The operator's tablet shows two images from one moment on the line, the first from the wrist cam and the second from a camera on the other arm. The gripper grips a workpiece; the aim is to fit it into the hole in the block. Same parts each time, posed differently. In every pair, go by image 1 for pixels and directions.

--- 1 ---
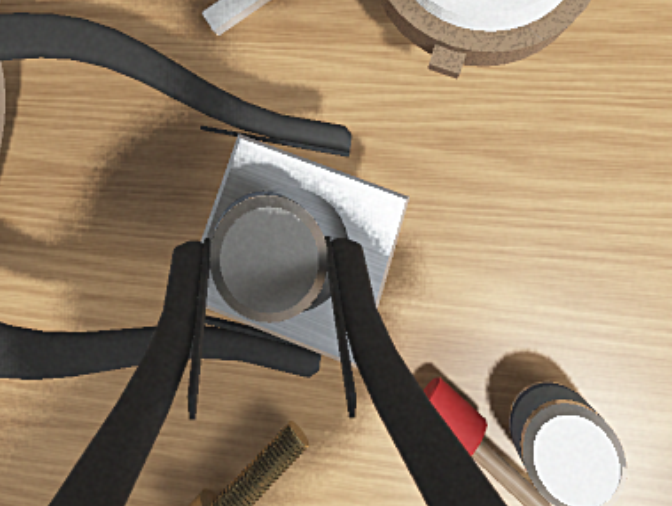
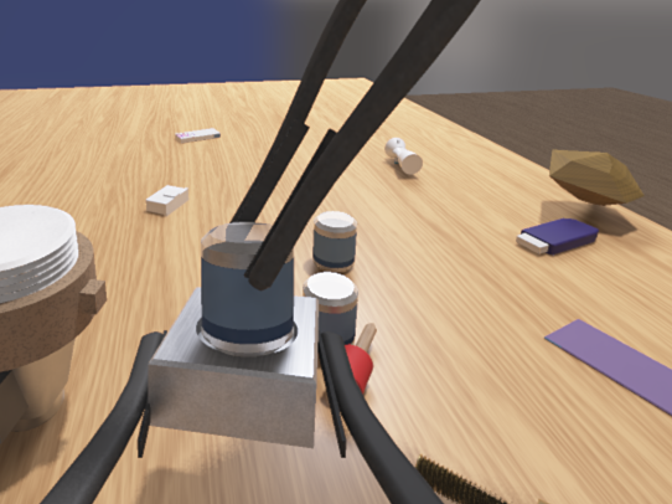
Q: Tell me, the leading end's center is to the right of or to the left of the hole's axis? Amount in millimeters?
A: Left, 6.0 mm
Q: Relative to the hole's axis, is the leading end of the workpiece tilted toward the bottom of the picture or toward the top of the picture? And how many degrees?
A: Down, 1°

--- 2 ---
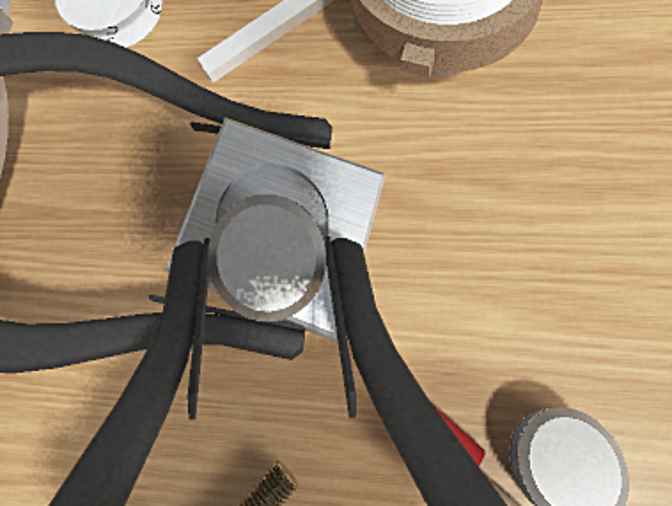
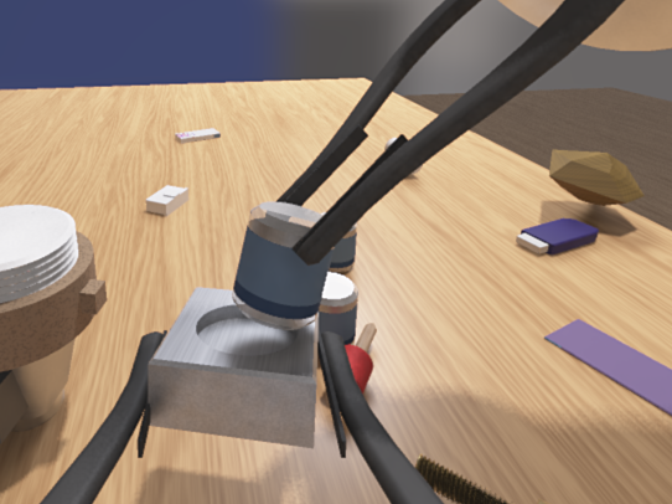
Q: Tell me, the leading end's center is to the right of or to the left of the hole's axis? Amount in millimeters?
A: Left, 0.1 mm
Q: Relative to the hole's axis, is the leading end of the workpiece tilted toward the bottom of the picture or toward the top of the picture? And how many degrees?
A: Up, 11°

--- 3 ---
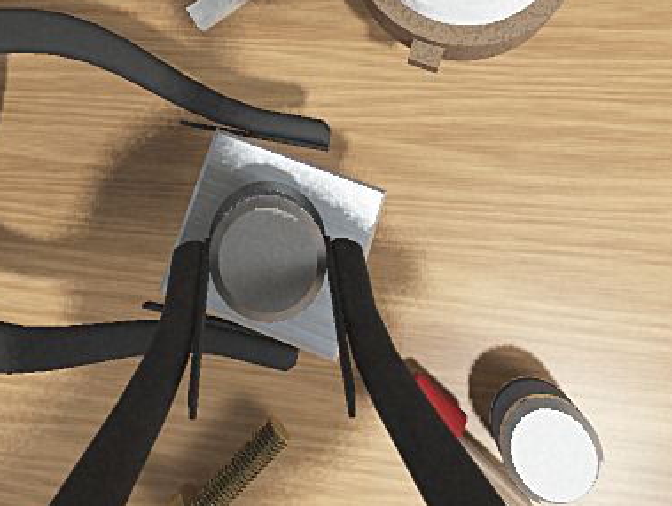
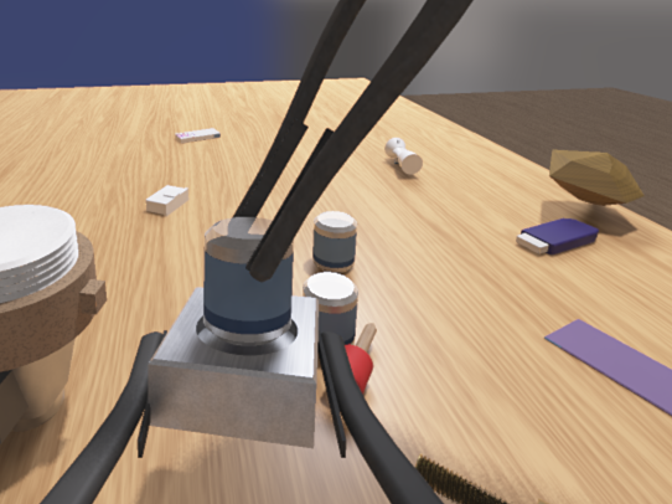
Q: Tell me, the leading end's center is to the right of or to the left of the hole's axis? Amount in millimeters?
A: 0.0 mm
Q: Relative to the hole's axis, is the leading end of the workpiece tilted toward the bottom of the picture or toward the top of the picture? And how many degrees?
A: 0°

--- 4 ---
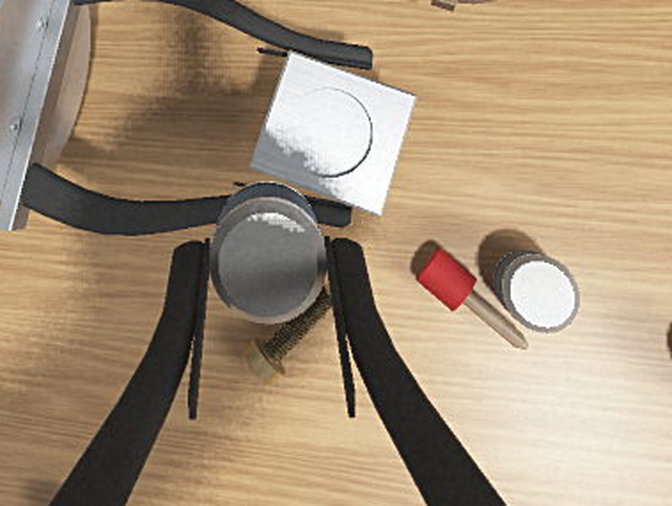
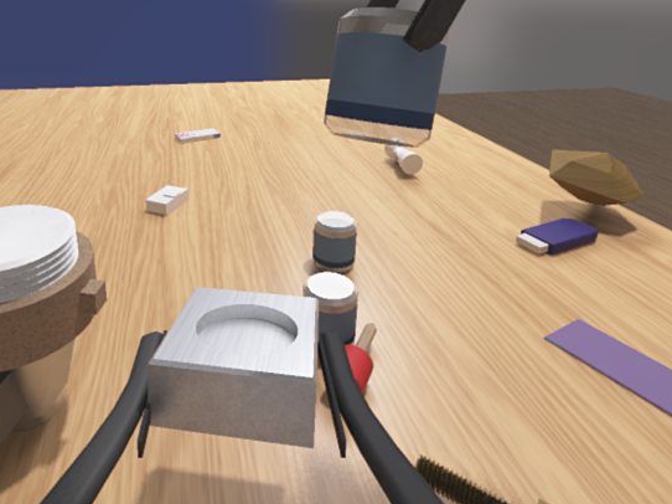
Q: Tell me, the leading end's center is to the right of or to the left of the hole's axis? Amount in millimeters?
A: Left, 19.1 mm
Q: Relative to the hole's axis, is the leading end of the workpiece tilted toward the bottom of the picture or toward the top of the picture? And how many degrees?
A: Up, 7°
